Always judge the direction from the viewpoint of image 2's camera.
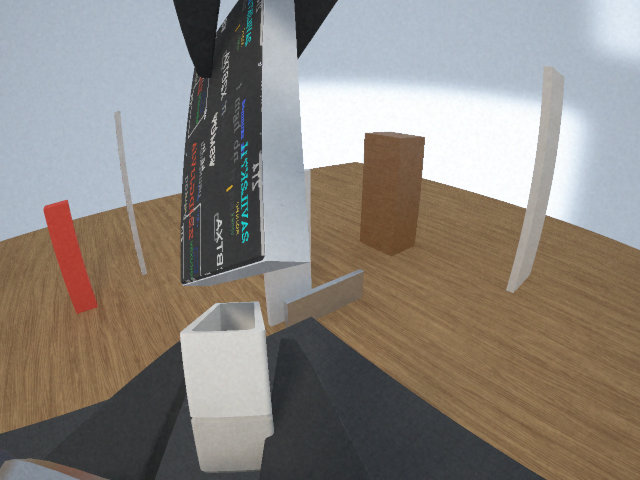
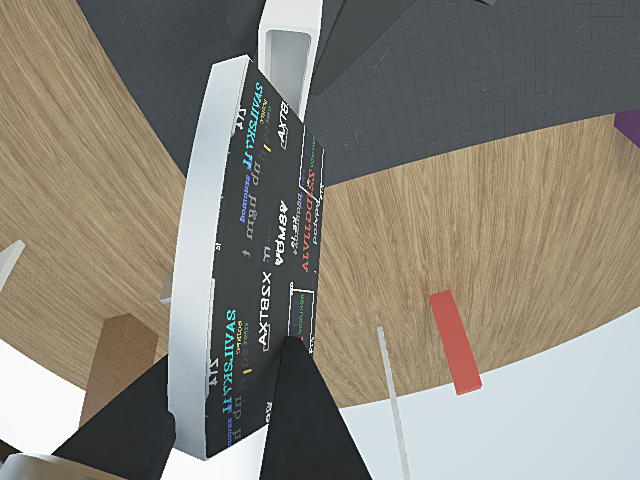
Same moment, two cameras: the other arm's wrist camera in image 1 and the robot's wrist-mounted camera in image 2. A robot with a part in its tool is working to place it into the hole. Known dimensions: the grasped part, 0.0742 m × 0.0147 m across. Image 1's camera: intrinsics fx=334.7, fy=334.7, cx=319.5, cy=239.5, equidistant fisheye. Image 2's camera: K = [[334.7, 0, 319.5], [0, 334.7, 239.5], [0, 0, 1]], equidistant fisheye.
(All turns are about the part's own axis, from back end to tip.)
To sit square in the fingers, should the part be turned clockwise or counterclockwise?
Clockwise
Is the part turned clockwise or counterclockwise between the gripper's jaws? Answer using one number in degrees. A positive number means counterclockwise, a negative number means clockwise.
20
